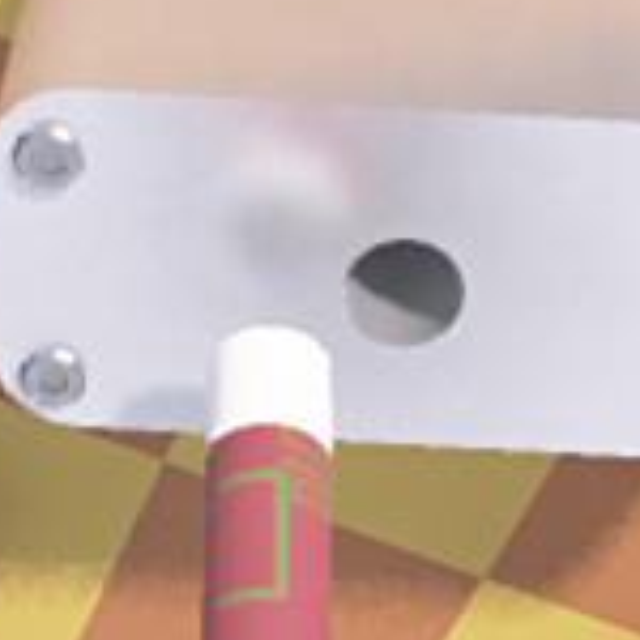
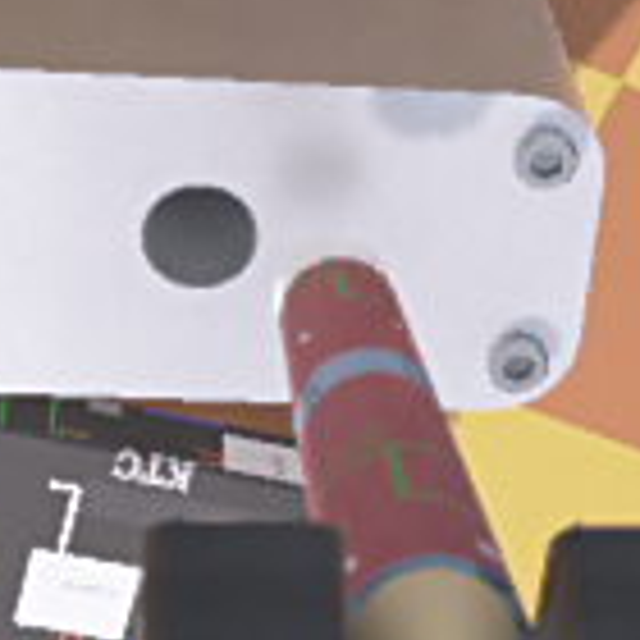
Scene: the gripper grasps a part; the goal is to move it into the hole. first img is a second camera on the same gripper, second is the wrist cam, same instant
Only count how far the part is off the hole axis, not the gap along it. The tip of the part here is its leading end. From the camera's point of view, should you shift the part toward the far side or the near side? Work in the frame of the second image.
The near side

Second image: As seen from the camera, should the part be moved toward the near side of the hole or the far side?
near

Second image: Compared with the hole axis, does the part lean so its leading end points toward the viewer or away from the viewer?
away

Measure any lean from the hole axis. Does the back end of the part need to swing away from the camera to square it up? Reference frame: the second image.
Yes

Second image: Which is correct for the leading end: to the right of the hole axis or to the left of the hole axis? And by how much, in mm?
right, 11.0 mm
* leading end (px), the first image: (268, 359)
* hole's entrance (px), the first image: (403, 293)
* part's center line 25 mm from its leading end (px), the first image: (266, 618)
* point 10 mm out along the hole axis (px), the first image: (406, 356)
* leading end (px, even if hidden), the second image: (333, 292)
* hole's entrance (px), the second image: (199, 237)
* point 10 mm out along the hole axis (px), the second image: (201, 292)
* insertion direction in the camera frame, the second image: [-0.07, -0.51, 0.86]
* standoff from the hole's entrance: 10.4 mm
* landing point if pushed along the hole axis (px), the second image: (325, 235)
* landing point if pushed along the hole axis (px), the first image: (271, 293)
